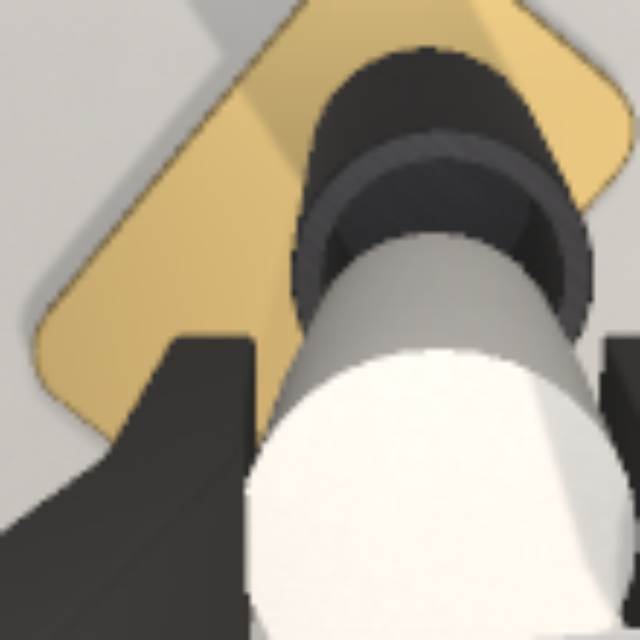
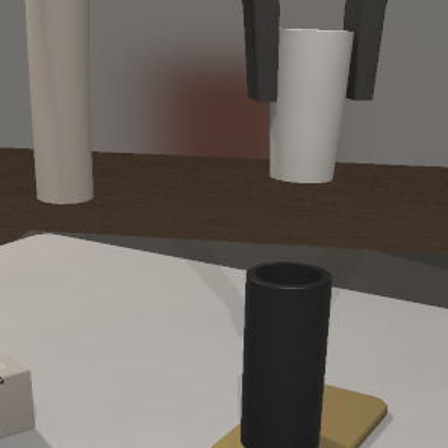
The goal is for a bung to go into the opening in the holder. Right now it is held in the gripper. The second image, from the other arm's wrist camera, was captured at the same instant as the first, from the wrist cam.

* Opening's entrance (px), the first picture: (442, 278)
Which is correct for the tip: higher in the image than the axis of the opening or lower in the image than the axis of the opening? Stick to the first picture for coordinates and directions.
Higher
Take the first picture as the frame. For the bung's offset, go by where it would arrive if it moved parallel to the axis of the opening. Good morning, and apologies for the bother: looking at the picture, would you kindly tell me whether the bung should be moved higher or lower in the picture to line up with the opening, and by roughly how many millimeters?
Lower, by 1.3 mm
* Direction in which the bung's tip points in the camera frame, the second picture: [-0.04, 0.92, 0.40]
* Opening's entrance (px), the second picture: (289, 274)
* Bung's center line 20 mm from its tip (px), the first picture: (435, 427)
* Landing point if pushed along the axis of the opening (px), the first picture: (424, 265)
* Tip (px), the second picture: (301, 177)
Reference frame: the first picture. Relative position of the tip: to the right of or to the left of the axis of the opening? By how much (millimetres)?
1.8 mm left
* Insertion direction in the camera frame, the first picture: [0.01, -0.34, 0.94]
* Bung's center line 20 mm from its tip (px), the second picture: (306, 112)
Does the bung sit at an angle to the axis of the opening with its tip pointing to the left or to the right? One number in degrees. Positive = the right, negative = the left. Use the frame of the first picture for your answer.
1
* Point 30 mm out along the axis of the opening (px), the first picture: (454, 359)
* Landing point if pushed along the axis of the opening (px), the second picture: (295, 275)
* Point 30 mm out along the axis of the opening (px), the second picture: (294, 186)
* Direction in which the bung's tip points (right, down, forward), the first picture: [0.03, -0.34, 0.94]
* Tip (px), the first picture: (433, 354)
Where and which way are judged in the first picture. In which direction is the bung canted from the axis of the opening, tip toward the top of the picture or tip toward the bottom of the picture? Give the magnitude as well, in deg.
0°
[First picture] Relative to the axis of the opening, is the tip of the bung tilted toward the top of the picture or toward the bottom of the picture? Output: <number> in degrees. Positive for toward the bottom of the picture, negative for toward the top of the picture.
0
